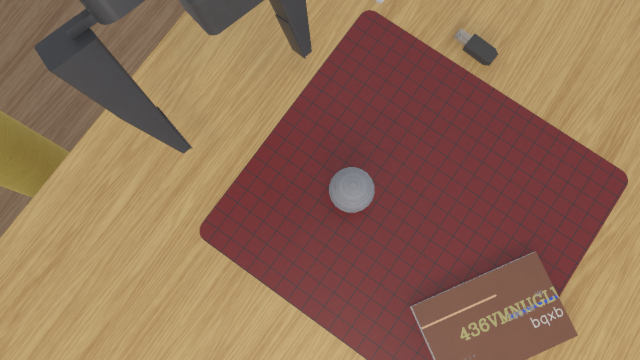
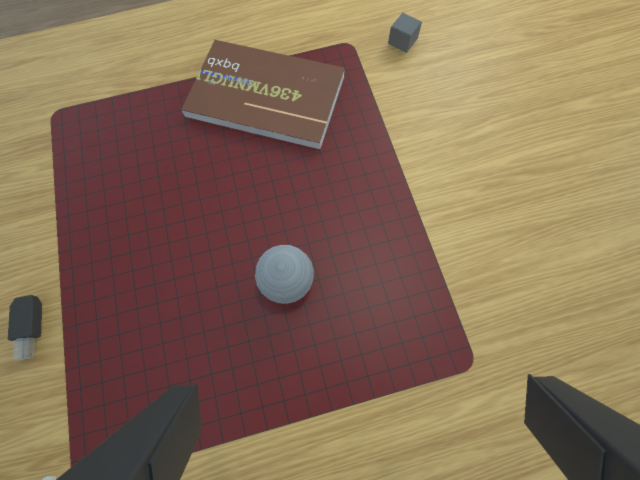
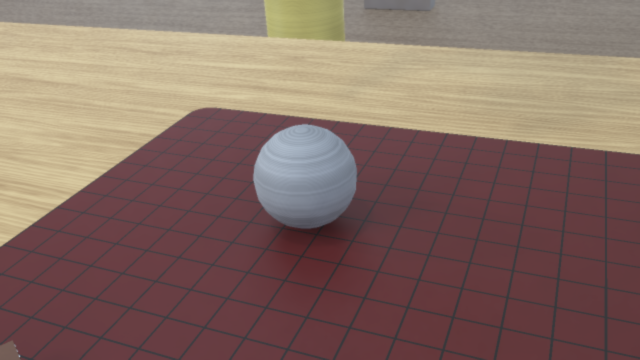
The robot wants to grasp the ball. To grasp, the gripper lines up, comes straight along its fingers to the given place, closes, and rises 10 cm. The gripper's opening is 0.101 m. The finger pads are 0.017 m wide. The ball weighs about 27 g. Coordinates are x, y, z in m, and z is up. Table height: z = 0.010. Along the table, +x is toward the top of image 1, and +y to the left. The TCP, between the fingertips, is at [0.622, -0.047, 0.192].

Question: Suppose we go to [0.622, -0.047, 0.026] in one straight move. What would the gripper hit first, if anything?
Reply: Nothing
